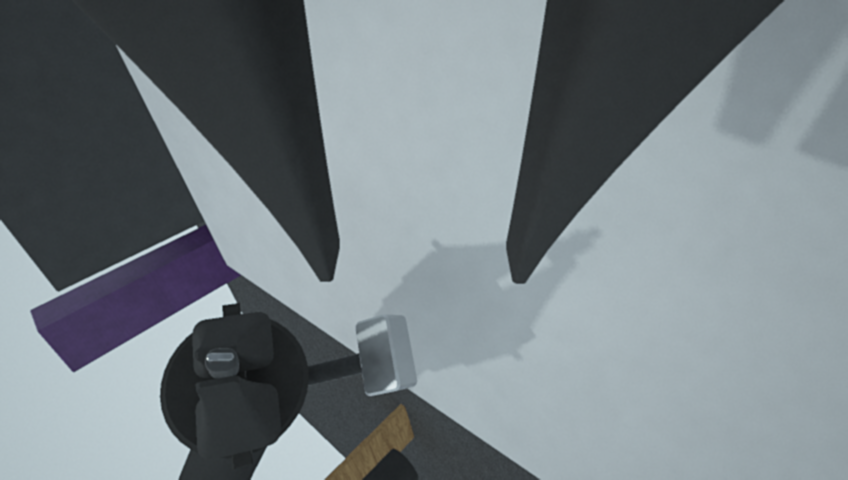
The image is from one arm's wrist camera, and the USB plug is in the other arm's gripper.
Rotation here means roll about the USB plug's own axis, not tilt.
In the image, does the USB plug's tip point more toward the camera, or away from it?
Toward
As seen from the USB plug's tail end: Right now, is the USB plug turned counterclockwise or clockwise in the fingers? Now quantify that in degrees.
Counterclockwise, 9°
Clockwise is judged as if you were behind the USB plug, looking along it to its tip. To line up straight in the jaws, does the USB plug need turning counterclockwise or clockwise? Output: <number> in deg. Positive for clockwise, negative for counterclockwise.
9
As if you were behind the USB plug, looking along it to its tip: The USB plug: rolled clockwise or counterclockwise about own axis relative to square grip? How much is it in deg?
Counterclockwise, 9°
